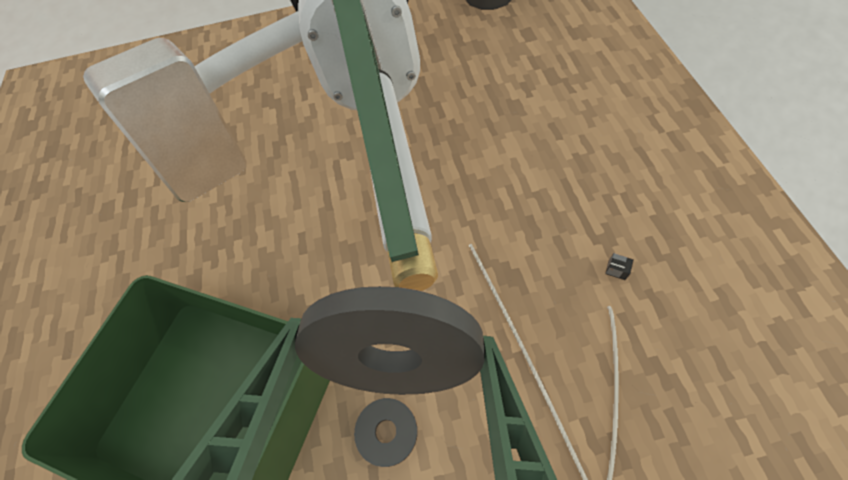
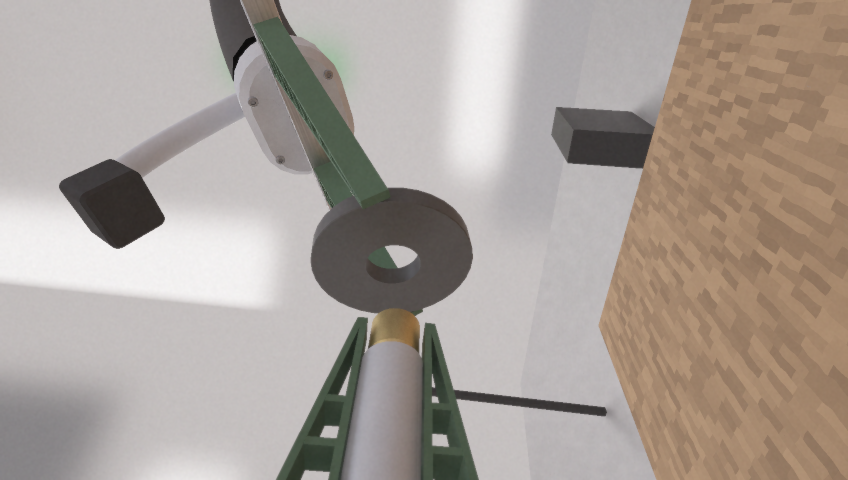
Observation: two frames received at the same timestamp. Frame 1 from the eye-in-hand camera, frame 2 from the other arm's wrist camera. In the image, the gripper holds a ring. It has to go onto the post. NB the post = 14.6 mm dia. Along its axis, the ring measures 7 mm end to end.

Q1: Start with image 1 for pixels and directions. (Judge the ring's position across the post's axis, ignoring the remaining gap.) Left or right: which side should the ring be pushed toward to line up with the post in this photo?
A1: right
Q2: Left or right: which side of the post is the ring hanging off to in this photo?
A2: left
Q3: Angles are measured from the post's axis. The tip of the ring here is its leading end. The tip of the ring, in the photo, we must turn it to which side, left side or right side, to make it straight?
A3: left
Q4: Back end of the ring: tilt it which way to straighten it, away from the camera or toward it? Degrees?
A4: Away from the camera, 6°
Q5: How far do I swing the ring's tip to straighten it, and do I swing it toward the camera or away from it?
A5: 6°, toward the camera
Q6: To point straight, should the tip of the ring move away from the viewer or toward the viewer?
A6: toward
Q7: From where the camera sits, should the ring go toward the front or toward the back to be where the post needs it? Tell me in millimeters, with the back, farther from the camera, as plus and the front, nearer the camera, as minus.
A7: +1.5 mm
